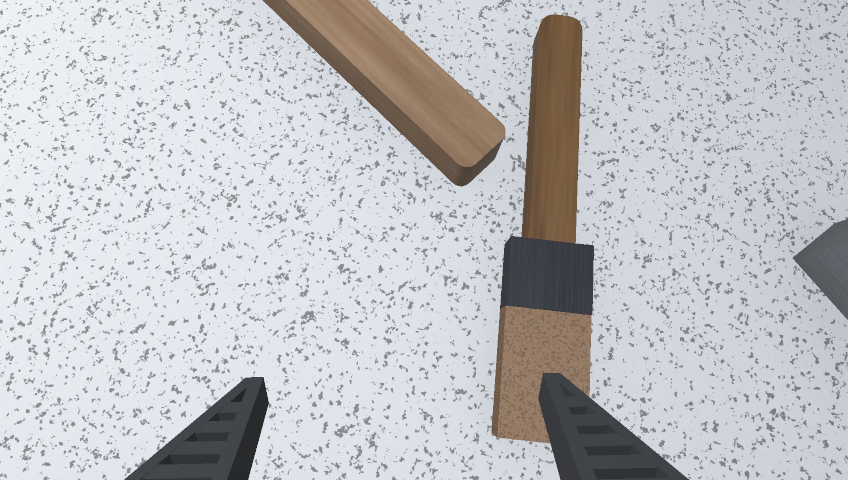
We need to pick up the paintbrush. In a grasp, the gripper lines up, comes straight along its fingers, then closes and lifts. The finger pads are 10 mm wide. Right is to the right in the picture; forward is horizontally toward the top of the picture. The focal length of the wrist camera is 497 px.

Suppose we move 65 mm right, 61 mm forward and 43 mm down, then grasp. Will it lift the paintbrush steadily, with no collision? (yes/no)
yes
